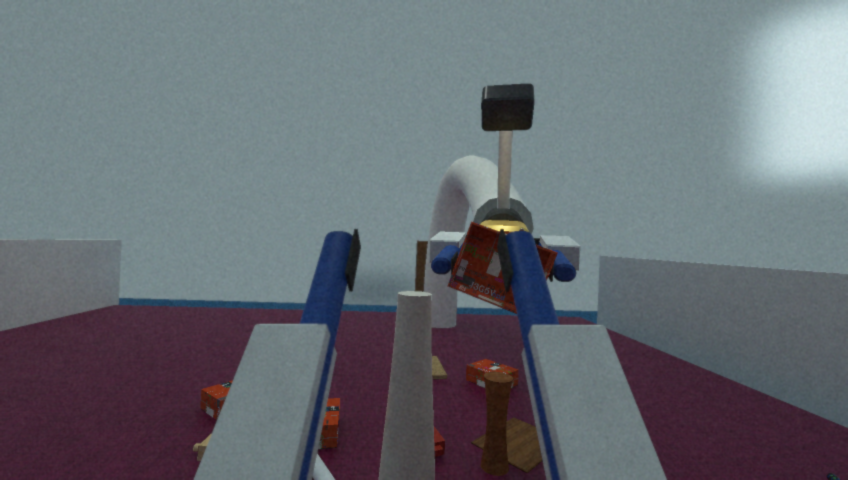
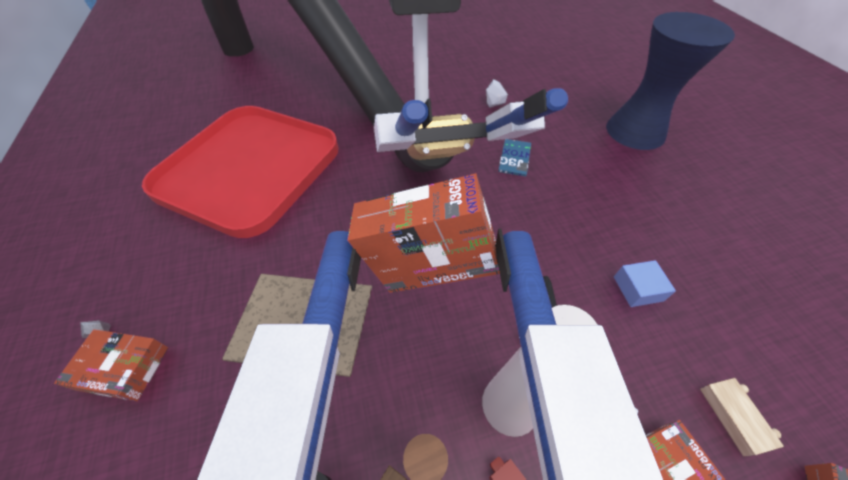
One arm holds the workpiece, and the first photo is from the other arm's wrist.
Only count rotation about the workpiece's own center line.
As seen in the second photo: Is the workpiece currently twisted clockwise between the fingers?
No
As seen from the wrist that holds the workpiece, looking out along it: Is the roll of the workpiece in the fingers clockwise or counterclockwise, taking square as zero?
Counterclockwise
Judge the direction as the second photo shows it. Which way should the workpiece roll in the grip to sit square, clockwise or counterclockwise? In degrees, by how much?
18 degrees clockwise
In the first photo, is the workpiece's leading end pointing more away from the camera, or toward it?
Toward
